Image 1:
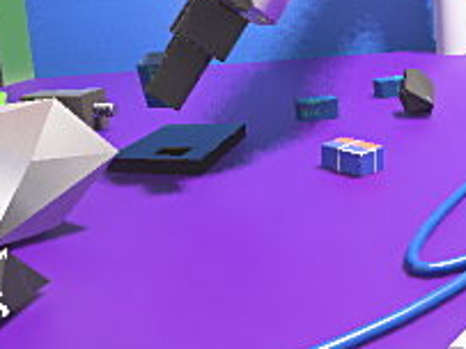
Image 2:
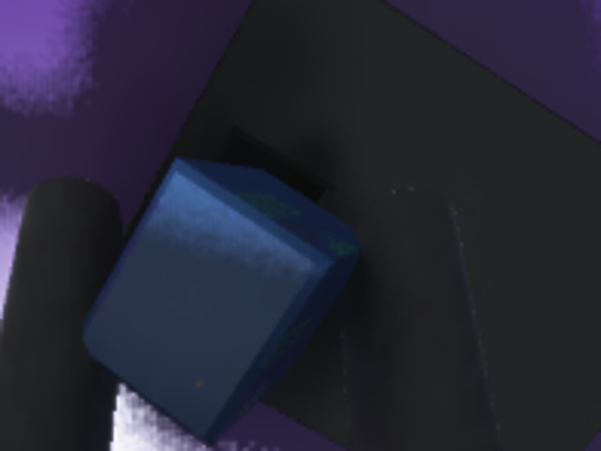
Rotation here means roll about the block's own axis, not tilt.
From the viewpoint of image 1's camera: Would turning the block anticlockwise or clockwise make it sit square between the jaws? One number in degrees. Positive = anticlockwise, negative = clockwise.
30
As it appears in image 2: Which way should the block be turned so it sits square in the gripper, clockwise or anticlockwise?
anticlockwise
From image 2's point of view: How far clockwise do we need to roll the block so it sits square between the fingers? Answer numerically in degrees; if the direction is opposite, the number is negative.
-30
